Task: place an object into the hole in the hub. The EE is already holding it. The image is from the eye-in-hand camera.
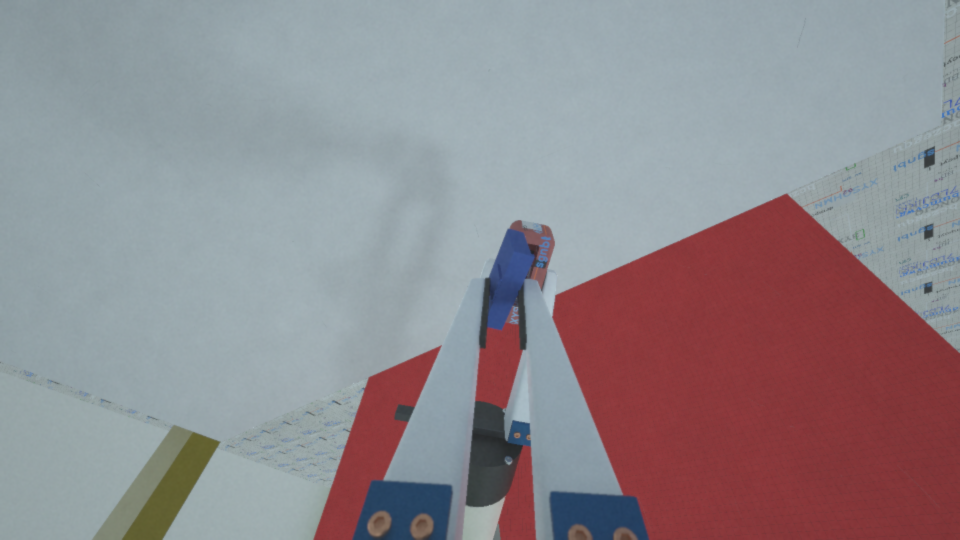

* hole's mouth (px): (522, 276)
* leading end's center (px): (502, 264)
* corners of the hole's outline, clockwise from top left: (522, 242), (540, 245), (521, 308), (506, 305)
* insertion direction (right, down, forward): [0.06, -0.48, 0.87]
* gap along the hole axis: 9 mm
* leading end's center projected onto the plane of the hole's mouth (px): (502, 256)
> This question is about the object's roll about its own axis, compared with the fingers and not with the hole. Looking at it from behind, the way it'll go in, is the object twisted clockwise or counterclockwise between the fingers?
clockwise
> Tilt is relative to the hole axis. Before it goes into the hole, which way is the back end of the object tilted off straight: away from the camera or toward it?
The back end is tilted 2° away from the camera.
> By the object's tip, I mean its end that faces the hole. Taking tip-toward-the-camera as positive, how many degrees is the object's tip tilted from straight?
2 degrees
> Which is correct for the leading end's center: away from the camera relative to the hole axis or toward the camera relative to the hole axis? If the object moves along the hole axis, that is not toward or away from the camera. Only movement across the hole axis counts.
toward
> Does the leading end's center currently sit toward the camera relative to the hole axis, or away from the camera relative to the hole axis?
toward
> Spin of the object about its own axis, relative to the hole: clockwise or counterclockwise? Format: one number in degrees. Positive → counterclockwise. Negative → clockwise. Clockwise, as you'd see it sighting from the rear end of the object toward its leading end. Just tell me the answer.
-8
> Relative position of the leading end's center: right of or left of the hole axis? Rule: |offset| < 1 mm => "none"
left
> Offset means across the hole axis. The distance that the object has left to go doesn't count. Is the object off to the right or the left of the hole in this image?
The left
